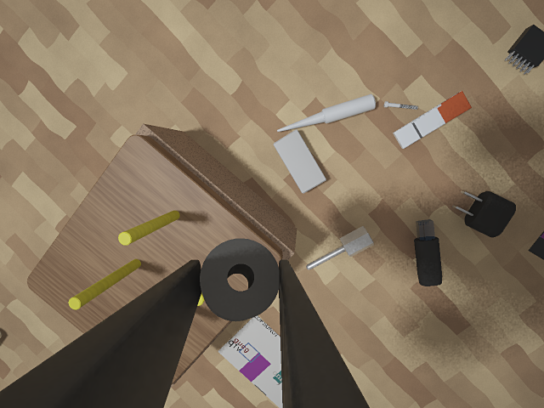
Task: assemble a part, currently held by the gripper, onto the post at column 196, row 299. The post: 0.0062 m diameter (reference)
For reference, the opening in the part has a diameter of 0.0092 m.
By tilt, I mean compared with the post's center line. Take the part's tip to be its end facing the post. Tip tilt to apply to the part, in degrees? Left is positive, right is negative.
-14.5°
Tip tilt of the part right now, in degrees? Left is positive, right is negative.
+14.5°
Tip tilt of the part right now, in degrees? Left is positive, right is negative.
+14.5°
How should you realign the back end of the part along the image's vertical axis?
Tilt it down
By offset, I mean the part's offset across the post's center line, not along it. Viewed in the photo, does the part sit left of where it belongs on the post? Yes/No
No
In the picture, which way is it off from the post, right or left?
right
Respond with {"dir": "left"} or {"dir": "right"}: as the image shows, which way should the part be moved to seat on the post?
{"dir": "left"}
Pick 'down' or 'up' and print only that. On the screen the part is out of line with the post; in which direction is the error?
up
